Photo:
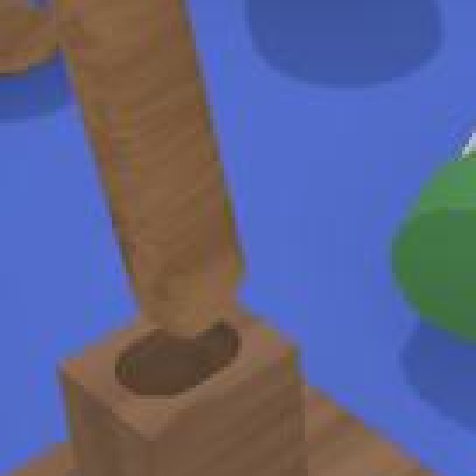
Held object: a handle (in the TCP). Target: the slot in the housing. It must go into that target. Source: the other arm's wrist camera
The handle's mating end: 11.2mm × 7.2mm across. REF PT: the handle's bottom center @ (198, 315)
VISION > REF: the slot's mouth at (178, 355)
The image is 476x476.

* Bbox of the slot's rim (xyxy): [115, 315, 240, 398]
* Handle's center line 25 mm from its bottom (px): (142, 98)
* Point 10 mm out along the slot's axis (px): (167, 277)
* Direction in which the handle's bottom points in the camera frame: [0.07, 0.70, 0.71]
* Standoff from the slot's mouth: 7 mm
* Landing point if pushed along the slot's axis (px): (205, 369)

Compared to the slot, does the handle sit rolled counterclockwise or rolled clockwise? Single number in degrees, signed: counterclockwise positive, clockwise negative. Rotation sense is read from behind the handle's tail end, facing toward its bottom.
1.6

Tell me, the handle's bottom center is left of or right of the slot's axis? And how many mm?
Right, 2 mm

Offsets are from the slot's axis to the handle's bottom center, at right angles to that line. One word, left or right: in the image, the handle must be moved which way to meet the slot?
left

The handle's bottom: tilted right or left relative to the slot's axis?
Right

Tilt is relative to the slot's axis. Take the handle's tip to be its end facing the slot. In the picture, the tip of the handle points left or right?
right

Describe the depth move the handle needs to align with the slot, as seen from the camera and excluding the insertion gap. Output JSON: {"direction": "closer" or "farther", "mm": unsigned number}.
{"direction": "farther", "mm": 2}

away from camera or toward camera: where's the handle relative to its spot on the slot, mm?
toward camera, 2 mm
